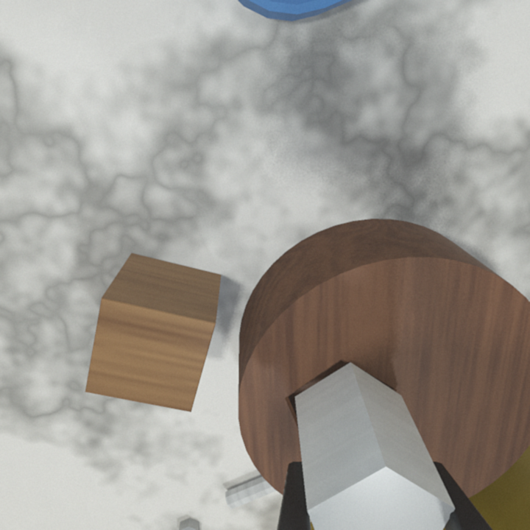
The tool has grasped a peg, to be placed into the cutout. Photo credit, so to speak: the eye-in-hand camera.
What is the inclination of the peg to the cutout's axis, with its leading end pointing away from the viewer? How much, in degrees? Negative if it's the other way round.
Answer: 3
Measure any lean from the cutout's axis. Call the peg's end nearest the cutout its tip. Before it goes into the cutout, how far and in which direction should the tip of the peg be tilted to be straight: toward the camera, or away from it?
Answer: 3° toward the camera
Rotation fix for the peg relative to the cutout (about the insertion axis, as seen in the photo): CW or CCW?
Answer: CCW
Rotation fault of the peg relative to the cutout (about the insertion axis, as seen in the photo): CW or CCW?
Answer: CW
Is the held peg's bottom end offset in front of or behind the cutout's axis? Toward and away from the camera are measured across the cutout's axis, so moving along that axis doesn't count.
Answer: in front
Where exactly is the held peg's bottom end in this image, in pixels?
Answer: [347, 410]
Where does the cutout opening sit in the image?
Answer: [340, 408]
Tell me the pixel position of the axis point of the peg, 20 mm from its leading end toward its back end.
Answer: [359, 453]
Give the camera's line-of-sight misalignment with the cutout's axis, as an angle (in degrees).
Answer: 40°
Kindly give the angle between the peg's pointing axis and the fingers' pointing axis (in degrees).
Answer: 3°
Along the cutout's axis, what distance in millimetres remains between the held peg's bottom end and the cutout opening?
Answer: 2.6 mm
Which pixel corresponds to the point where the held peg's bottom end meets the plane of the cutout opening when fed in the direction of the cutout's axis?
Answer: [345, 405]
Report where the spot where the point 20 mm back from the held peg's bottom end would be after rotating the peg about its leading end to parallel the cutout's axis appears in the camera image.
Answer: [362, 455]
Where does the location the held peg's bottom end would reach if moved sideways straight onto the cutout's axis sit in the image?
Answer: [342, 413]
